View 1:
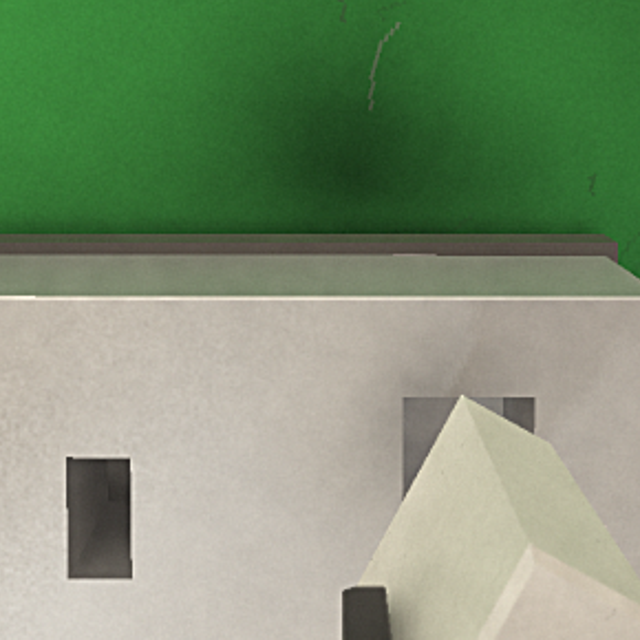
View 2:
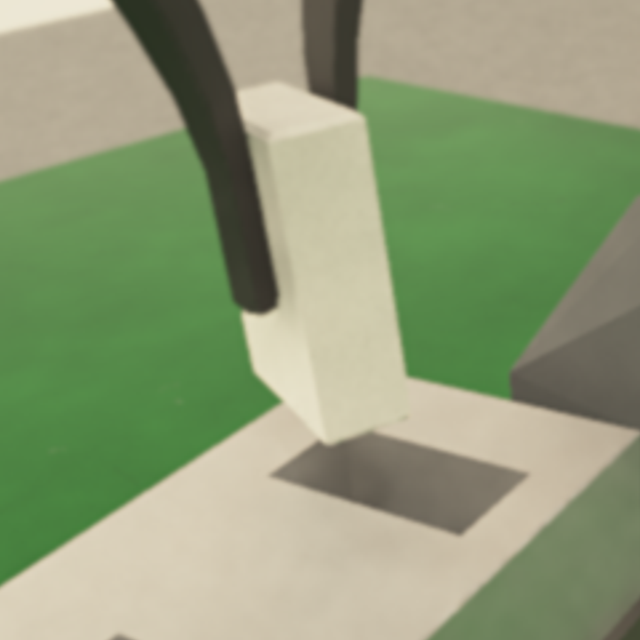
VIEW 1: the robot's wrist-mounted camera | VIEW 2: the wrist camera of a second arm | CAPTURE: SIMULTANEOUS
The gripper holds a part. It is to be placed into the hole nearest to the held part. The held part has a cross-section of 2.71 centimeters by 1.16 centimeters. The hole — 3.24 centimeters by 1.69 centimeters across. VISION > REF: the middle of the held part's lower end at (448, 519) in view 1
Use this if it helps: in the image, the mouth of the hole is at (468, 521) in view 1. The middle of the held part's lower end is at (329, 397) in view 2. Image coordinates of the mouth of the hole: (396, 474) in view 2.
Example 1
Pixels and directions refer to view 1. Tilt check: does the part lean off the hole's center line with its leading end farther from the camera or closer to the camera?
farther

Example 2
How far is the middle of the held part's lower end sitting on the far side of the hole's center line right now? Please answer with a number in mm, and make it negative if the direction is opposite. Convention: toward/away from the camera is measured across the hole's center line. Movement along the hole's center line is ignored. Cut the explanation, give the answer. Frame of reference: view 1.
-7.2

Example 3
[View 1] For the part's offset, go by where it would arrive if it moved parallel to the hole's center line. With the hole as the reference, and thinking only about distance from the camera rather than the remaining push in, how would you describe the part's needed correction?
Further from the camera

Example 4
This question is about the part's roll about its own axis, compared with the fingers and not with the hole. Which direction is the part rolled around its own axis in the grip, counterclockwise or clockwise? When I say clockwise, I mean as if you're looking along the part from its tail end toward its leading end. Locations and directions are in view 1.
clockwise

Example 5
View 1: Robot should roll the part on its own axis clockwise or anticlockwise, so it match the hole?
anticlockwise

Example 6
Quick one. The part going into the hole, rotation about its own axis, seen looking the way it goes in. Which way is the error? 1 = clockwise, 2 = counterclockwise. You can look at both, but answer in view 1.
1
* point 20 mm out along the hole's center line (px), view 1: (495, 610)
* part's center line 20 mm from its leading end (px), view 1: (474, 611)
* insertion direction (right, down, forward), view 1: [0.02, -0.04, 1.00]
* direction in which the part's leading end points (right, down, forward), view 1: [0.03, 0.01, 1.00]
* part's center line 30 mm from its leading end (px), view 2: (288, 177)
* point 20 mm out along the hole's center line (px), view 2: (380, 341)
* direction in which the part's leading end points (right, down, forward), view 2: [0.15, 0.89, 0.43]
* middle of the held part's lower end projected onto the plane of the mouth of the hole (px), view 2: (341, 478)
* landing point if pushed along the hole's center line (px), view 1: (436, 473)

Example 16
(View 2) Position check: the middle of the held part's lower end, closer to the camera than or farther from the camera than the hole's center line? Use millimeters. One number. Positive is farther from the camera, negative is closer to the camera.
1.0

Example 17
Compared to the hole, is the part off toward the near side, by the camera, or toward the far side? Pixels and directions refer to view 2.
Toward the far side, 1.0 mm.
